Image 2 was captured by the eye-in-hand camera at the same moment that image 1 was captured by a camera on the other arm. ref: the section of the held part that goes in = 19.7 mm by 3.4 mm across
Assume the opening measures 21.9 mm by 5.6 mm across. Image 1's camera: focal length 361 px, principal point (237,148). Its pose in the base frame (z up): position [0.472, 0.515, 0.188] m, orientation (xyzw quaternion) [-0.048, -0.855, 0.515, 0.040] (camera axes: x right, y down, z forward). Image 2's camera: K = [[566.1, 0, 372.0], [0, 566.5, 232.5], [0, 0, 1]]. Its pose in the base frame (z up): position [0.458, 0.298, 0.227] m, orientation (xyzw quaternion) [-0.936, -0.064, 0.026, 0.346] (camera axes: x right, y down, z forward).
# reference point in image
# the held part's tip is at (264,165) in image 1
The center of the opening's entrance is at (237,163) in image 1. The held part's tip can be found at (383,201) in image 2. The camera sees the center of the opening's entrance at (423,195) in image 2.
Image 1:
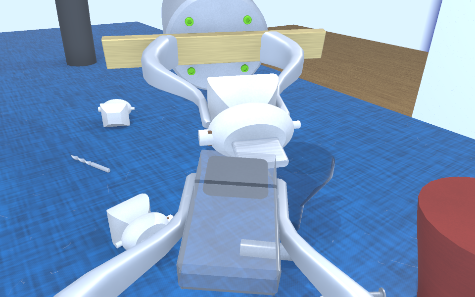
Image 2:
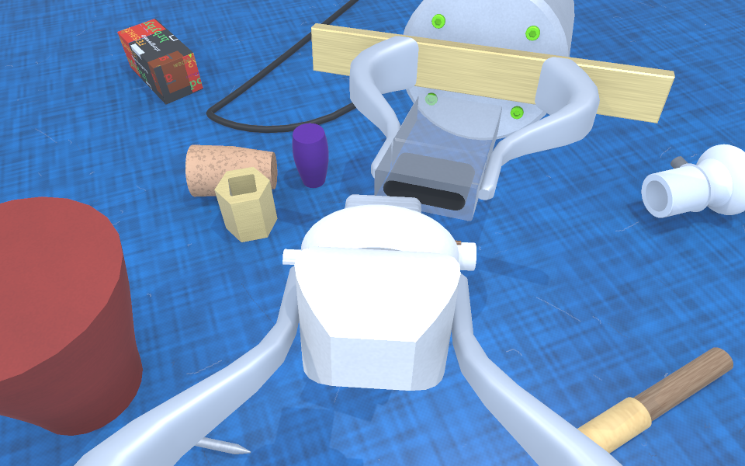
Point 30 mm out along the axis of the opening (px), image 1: (241,118)
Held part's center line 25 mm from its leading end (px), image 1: (249,127)
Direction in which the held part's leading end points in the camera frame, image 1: [0.20, 0.62, -0.76]
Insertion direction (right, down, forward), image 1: [-0.05, 0.61, -0.79]
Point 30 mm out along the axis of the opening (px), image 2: (391,270)
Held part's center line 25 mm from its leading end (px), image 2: (379,264)
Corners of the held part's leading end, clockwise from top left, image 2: (348,194), (418,197), (417,207), (348,204)
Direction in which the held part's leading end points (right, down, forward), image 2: [0.06, -0.62, 0.78]
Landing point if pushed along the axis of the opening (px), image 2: (386,195)
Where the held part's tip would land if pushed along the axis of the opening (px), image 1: (264,170)

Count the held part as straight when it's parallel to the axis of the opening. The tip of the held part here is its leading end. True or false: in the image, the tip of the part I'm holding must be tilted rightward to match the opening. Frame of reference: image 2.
True

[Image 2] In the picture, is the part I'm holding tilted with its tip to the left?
Yes

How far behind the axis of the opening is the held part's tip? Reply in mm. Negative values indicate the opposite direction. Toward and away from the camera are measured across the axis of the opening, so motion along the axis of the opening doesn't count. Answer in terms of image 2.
5.3

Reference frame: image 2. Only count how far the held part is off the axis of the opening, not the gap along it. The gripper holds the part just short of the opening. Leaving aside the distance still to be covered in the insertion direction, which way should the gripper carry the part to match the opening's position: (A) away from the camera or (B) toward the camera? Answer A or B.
B

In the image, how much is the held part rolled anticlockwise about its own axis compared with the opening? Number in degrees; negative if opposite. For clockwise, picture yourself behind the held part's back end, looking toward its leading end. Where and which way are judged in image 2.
-0.1

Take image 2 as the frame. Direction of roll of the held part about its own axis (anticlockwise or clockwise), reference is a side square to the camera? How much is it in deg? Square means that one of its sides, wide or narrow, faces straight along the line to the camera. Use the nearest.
Anticlockwise, 1.2°

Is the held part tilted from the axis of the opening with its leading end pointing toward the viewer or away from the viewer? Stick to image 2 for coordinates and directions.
Away
